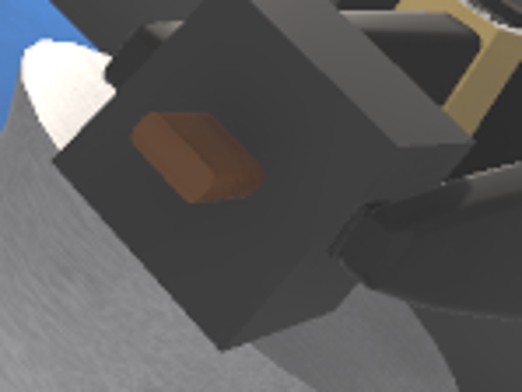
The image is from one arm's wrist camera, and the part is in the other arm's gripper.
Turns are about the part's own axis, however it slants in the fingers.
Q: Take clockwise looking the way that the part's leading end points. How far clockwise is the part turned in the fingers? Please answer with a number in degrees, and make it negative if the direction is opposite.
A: -8.2
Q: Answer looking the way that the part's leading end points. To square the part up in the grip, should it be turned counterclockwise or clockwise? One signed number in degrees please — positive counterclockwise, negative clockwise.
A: -8.2
